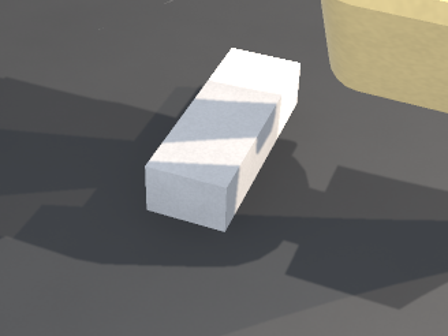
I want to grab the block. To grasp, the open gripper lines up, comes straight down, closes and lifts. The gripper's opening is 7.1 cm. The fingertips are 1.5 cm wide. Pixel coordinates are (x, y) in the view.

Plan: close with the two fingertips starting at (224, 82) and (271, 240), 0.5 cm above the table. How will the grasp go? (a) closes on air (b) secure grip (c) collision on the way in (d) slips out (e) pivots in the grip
c
